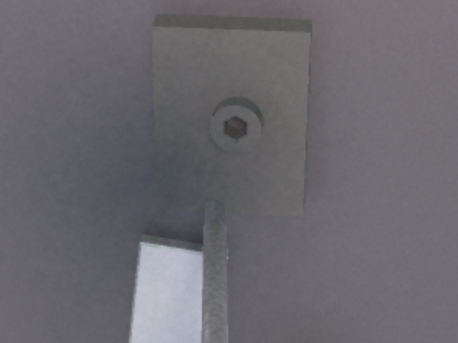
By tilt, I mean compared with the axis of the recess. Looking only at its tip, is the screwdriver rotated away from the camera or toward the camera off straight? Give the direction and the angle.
Away from the camera, 4°
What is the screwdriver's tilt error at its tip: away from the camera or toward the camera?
The tip is off by 4° away from the camera.
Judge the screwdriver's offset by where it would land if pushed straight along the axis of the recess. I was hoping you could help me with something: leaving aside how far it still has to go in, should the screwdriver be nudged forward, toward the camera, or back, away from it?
forward
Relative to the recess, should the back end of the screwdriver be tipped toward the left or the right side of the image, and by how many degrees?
Toward the left side, 6 degrees
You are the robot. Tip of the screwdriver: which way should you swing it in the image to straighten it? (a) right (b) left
a
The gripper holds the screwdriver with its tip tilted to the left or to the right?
The tip is tilted to the left.
